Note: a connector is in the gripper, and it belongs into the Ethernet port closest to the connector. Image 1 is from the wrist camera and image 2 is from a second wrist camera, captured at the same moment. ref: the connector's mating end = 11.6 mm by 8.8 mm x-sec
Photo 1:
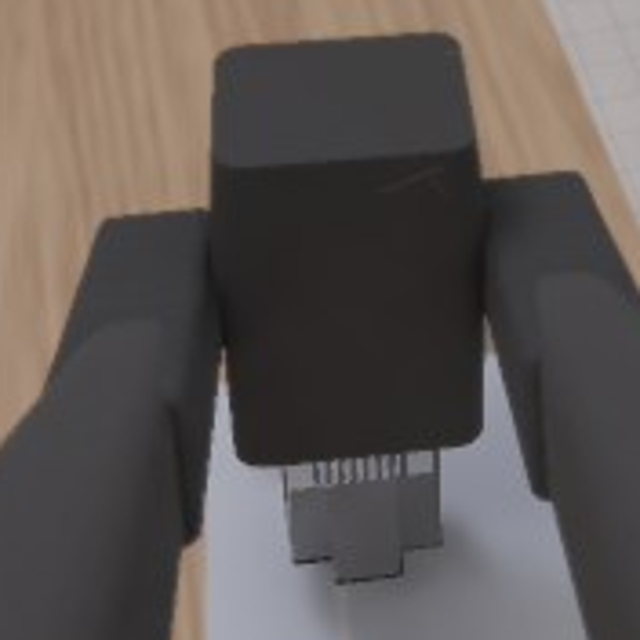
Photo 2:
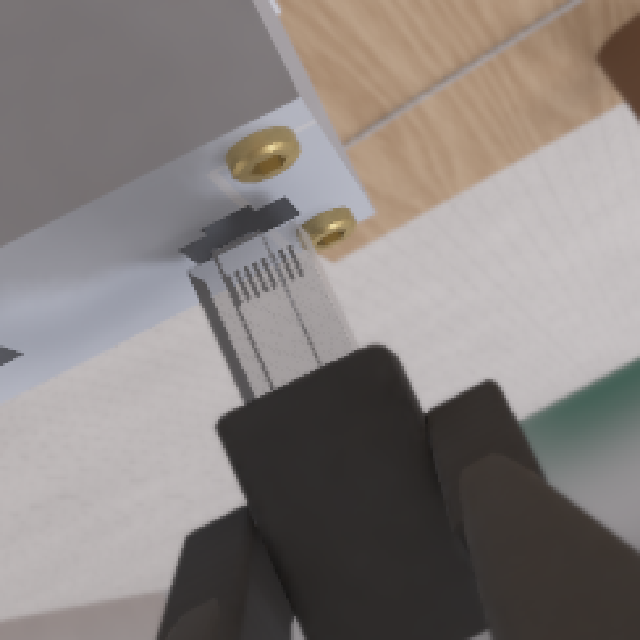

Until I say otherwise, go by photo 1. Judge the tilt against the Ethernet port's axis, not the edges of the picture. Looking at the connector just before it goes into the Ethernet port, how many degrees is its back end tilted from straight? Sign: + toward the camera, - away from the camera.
-3°
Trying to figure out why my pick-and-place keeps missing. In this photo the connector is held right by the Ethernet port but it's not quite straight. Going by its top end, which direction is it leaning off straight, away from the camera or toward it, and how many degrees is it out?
Away from the camera, 3°
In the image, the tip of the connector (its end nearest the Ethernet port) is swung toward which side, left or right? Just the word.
left
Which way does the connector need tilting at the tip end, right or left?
Right
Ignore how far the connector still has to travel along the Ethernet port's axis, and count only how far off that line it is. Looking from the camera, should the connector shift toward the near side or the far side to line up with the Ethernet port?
Far side
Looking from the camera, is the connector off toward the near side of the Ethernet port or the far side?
Near side
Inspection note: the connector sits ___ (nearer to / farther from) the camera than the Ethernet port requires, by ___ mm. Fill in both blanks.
Nearer to, 1.9 mm
